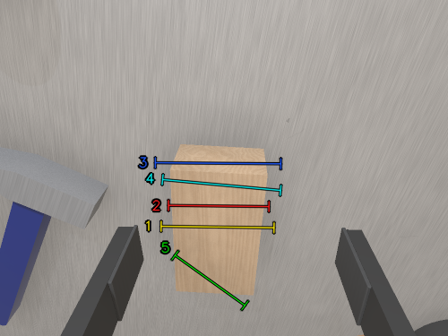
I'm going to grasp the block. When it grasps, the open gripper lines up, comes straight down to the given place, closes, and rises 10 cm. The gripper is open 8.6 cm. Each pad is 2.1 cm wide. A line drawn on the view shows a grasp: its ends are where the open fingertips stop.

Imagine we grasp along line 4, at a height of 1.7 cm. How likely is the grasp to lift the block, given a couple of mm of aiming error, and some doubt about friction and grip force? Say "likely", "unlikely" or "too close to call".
likely
